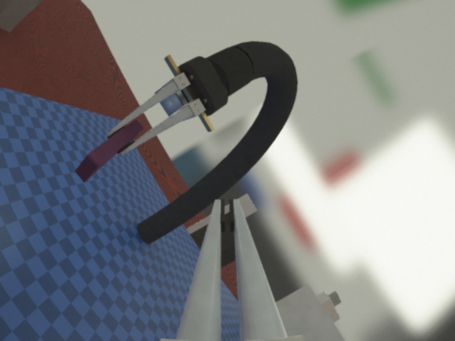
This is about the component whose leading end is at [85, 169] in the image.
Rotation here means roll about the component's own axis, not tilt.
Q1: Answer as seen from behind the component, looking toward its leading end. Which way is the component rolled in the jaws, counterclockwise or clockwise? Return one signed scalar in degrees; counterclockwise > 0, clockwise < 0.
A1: -9
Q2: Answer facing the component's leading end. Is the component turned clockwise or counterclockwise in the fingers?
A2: counterclockwise
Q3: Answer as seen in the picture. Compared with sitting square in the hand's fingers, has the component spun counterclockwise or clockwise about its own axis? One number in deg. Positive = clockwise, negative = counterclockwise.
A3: -9
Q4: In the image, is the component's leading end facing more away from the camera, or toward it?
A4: toward
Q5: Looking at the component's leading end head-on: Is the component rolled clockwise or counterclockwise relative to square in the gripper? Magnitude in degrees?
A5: counterclockwise, 9°
